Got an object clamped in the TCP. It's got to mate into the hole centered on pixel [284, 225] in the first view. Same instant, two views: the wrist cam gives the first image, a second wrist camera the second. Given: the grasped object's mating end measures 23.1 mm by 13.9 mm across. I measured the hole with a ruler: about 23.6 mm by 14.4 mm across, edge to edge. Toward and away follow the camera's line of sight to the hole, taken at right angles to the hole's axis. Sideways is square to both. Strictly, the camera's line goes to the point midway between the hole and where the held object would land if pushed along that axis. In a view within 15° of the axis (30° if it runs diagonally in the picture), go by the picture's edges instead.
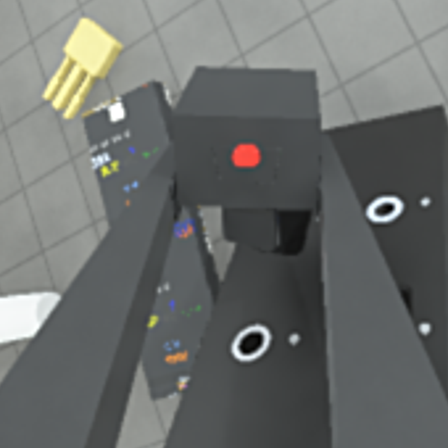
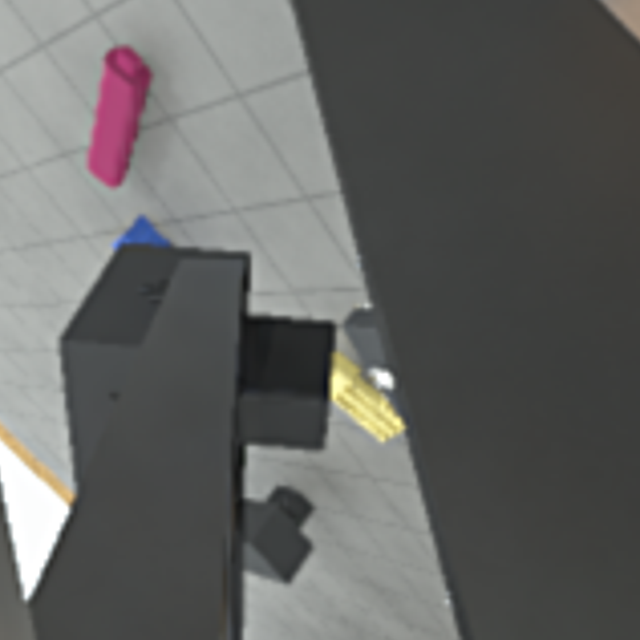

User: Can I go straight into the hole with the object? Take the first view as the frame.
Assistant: No. Tilt the object's rear end 24° to the left, pivoting on its tip. Twist it 13° clockwise, as seen from its rear end. Shift the object 0.008 m to the right and 0.011 m further from the camera. Then push it straight in.

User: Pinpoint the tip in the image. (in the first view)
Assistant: (252, 225)

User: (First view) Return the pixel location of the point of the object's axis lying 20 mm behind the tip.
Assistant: (252, 155)

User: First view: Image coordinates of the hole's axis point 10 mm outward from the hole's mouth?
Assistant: (270, 199)

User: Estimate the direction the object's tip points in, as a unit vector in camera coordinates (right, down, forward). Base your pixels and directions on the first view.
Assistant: [-0.04, 0.90, 0.44]

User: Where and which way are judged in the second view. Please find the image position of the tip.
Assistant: (330, 392)

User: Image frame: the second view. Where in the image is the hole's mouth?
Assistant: (395, 307)

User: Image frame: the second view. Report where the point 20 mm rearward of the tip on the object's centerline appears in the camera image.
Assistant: (203, 380)

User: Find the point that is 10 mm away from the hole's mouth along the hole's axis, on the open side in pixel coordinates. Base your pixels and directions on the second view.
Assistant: (337, 327)

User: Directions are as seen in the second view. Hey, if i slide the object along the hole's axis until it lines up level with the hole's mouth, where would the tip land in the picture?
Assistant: (412, 365)

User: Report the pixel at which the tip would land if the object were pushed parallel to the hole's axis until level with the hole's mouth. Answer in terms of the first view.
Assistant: (272, 260)

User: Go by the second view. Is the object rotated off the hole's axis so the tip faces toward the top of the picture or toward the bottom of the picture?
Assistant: Down

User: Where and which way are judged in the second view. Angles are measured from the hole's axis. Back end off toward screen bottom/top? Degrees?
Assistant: Toward screen top, 24°
